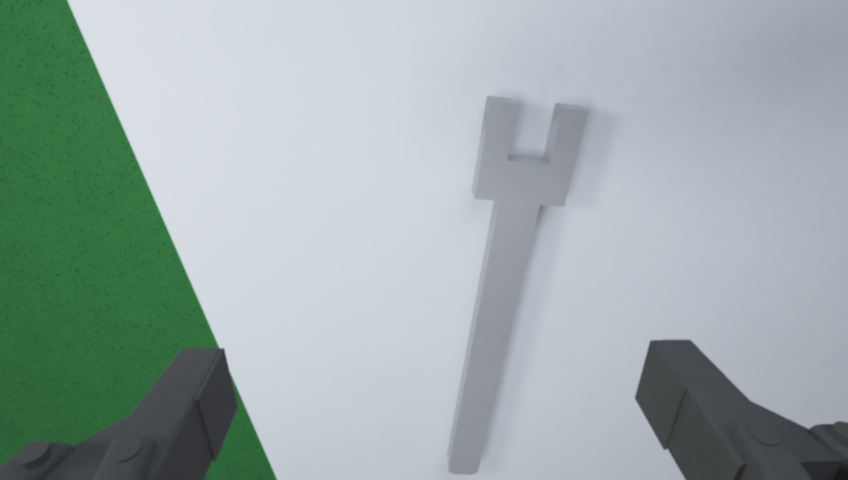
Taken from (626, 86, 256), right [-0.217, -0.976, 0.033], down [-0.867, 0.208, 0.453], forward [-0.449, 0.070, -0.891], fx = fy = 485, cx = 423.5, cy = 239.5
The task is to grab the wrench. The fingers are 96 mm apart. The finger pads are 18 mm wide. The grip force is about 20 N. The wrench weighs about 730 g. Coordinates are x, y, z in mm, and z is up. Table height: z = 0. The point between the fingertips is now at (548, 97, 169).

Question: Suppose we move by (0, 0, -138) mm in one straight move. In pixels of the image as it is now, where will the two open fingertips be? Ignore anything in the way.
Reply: (323, 176) and (519, 174)

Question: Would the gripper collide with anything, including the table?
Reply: No.

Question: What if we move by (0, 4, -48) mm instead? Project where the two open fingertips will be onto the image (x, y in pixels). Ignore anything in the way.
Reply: (266, 274) and (564, 270)

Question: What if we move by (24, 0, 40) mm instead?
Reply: (67, 453) and (760, 436)

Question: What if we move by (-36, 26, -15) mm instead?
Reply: (211, 449) and (534, 441)

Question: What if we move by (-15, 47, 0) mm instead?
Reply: (76, 458) and (457, 449)

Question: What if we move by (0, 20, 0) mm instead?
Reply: (149, 394) and (557, 385)

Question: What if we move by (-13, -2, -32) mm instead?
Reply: (288, 332) and (602, 327)
